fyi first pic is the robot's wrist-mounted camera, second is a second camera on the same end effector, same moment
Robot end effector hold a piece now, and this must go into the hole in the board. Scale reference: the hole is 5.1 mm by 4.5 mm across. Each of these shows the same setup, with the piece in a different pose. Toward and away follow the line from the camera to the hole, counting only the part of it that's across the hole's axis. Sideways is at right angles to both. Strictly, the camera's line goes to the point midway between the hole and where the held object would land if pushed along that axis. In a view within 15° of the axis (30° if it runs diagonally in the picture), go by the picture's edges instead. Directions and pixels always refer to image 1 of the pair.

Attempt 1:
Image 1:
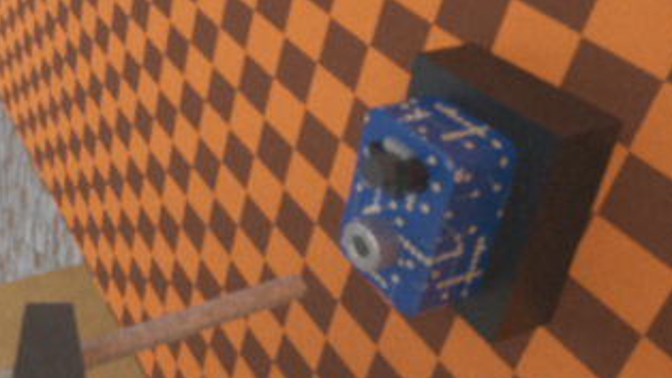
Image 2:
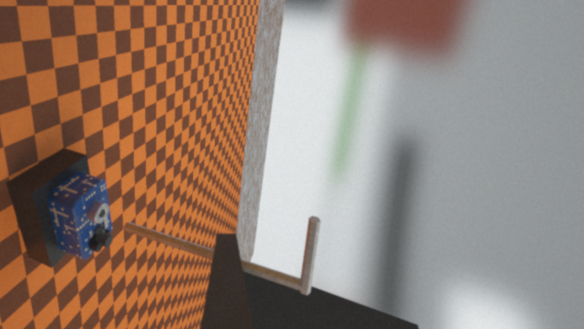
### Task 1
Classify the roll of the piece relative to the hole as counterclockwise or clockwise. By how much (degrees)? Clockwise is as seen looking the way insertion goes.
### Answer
9 degrees clockwise

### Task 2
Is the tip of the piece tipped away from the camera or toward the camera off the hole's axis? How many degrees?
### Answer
2 degrees toward

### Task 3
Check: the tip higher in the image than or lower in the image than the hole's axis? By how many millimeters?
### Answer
3.3 mm lower
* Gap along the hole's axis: 16.9 mm

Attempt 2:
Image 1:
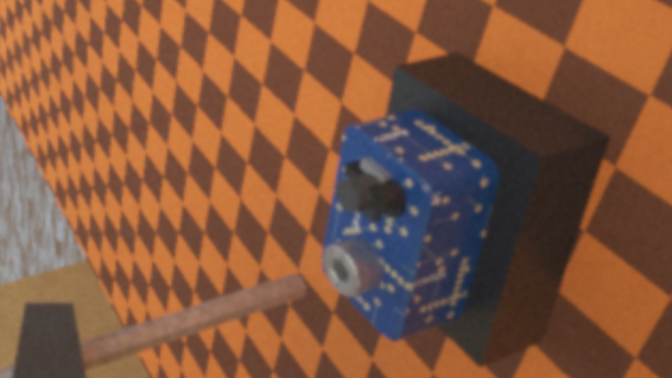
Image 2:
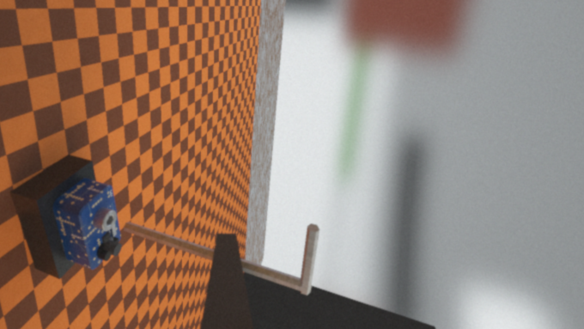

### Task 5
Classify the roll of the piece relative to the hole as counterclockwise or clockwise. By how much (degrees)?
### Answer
0 degrees

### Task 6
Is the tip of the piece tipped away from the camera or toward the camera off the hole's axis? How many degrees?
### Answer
0 degrees

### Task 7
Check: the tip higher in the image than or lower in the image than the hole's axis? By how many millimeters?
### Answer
0.0 mm
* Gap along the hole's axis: 9.3 mm

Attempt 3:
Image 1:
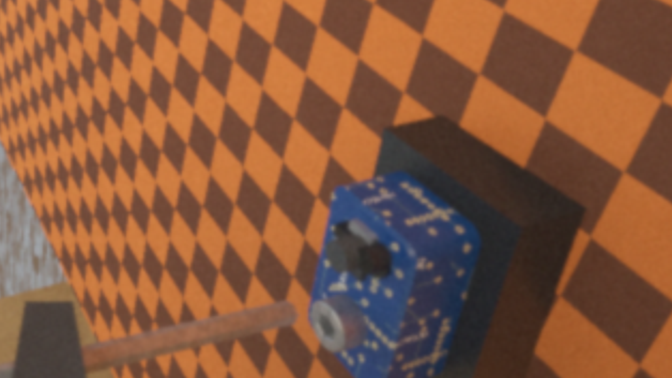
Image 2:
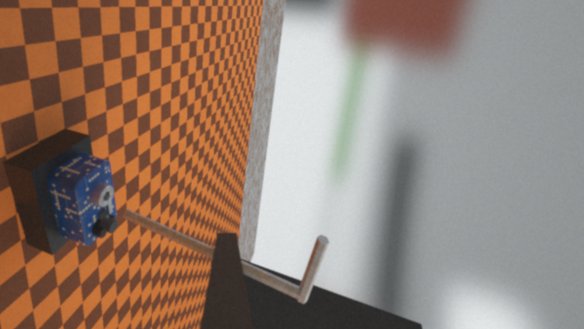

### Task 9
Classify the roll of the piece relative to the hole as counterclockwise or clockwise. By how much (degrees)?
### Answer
3 degrees clockwise

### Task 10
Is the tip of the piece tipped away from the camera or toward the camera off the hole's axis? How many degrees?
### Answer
5 degrees away

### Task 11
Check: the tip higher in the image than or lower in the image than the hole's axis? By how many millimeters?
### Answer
4.4 mm higher
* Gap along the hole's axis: 9.5 mm

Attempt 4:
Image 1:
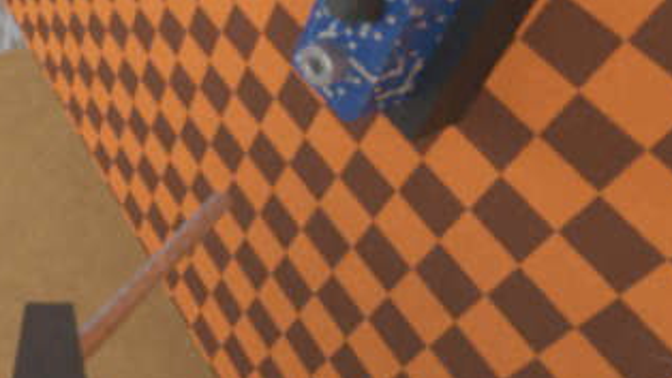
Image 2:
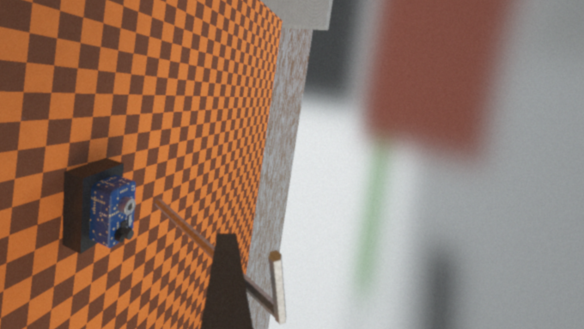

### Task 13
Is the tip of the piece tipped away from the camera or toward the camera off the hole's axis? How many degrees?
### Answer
15 degrees away

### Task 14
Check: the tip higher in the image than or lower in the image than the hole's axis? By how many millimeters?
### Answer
20.2 mm lower
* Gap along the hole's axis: 30.0 mm

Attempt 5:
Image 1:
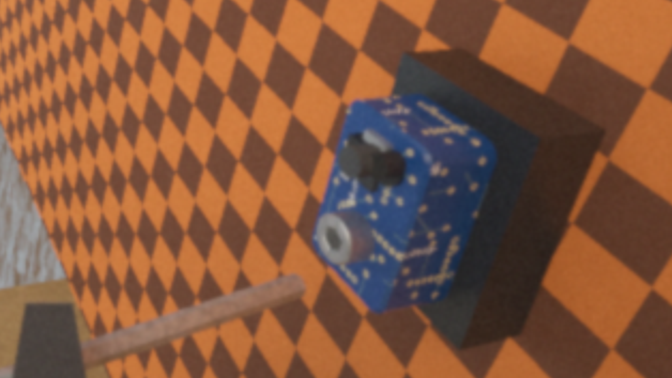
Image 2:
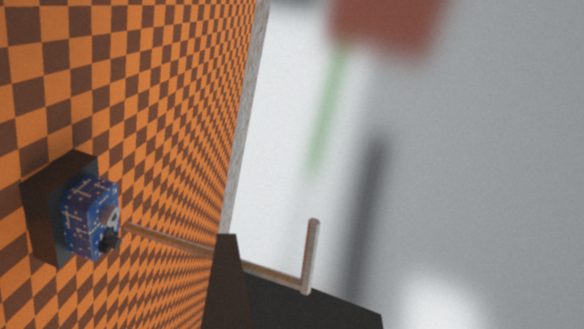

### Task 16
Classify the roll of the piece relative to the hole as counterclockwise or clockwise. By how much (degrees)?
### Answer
7 degrees clockwise

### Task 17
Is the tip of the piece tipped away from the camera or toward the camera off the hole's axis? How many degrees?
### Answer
4 degrees toward

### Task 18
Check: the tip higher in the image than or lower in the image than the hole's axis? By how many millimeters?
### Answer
7.0 mm lower
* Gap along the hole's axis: 10.7 mm
